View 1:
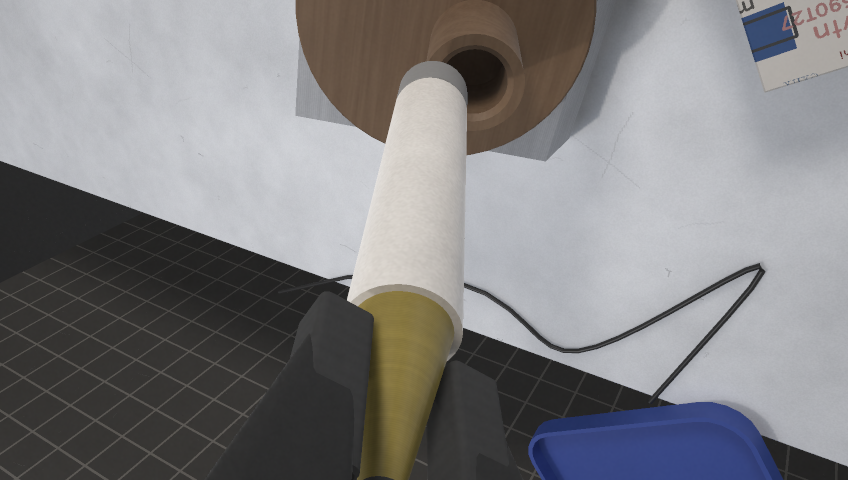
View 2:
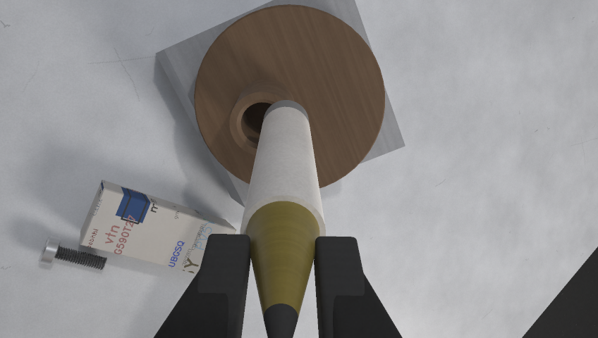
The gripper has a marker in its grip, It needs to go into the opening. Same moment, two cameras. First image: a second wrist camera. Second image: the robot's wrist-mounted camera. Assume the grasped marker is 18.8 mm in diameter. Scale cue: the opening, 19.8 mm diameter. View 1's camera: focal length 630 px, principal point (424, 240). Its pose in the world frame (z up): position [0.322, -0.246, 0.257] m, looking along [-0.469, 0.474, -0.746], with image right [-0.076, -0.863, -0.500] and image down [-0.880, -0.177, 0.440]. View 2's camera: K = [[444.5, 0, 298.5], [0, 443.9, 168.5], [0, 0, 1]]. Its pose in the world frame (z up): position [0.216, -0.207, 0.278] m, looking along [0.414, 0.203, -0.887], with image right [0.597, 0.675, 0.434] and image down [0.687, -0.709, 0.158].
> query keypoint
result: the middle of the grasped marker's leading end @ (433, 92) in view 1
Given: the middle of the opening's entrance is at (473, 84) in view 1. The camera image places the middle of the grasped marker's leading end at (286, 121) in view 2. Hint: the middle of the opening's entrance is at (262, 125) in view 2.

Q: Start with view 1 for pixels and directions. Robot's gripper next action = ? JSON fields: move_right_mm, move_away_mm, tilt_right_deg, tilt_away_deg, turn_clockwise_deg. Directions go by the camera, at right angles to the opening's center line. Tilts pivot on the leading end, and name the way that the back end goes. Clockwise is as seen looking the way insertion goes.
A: {"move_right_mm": 11.3, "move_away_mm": 1.4, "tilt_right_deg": 0, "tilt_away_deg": 0, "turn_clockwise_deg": 0}
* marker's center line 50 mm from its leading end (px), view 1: (421, 185)
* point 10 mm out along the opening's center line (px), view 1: (473, 98)
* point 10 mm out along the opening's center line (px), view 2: (261, 131)
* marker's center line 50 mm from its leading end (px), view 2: (285, 163)
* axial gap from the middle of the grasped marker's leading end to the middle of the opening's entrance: 11.3 mm
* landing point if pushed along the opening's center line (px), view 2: (286, 115)
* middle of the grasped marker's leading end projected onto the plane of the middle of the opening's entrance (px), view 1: (435, 77)
